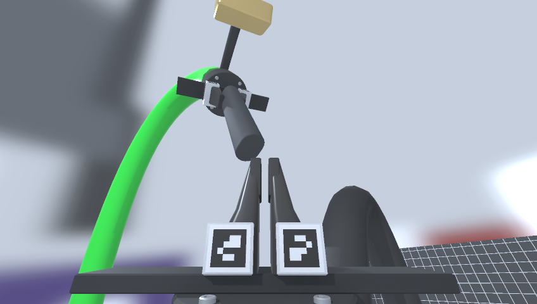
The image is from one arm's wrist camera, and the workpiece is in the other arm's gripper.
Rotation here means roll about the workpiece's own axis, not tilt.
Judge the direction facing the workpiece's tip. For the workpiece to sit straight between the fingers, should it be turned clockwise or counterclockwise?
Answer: counterclockwise

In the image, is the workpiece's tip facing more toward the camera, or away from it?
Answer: toward

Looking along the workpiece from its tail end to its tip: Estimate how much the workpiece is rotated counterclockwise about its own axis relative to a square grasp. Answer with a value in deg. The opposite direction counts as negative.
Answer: 15
